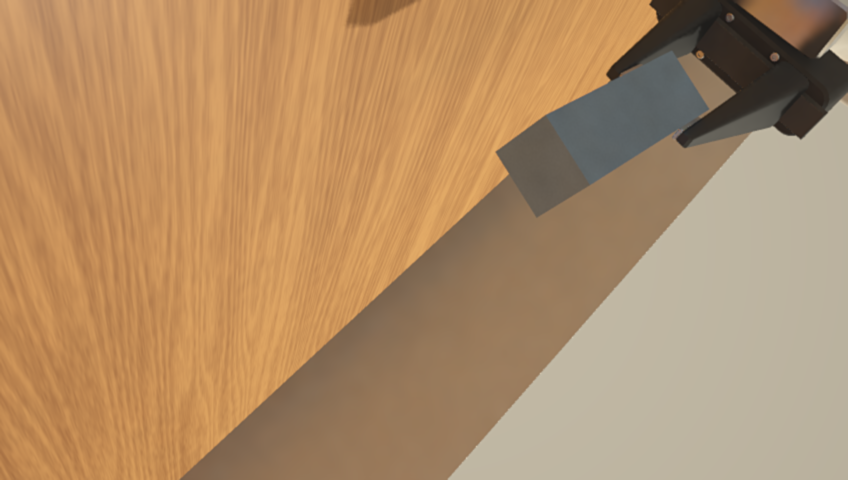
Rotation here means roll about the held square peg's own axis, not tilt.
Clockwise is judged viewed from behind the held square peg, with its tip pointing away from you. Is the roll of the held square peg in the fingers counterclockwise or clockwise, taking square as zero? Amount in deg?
Counterclockwise, 17°
